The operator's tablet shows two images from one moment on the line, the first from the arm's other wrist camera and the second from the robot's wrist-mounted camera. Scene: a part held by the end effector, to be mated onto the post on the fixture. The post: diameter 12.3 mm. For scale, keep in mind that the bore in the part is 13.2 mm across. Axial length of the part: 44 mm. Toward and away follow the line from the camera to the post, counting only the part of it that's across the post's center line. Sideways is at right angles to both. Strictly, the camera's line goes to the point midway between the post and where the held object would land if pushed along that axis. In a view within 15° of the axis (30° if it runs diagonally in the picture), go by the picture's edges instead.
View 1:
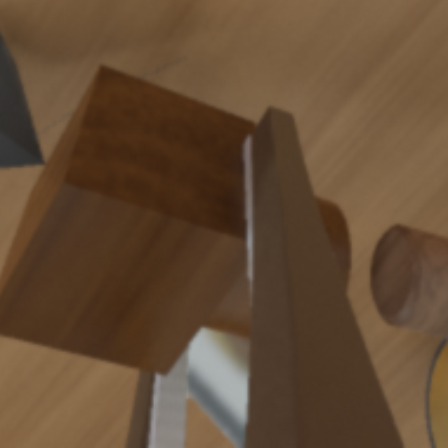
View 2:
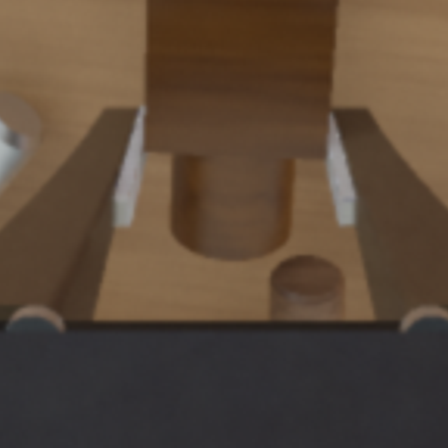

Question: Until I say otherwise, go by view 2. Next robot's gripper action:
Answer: Tilt the part's rear end 2.6 deg to the left, pivoting on its leading end. Shift the part 0.013 m to the right and 0.007 m toward the viewer. Then push it straight on.
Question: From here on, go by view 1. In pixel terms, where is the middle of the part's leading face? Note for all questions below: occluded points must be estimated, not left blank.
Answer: (315, 272)
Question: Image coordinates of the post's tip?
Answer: (390, 271)
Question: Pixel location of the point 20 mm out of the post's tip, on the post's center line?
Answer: (264, 239)
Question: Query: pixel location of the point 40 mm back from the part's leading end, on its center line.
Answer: (73, 196)
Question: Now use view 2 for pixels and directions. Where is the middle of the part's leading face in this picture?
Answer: (230, 226)
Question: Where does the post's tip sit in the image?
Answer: (307, 274)
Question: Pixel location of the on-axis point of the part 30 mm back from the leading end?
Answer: (238, 57)
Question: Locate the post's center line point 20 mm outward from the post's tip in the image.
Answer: (310, 161)
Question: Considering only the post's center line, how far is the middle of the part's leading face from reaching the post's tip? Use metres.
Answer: 0.004 m
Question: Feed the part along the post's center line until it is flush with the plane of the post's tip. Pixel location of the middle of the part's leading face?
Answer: (230, 248)
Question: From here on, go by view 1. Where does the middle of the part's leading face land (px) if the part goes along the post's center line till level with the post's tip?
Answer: (338, 278)
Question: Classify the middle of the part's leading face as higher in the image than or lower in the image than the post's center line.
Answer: lower
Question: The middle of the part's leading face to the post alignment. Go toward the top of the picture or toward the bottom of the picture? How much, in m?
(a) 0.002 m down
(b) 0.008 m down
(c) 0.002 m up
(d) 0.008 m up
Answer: c
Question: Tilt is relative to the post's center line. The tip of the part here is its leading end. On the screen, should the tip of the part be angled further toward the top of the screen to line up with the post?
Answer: Yes
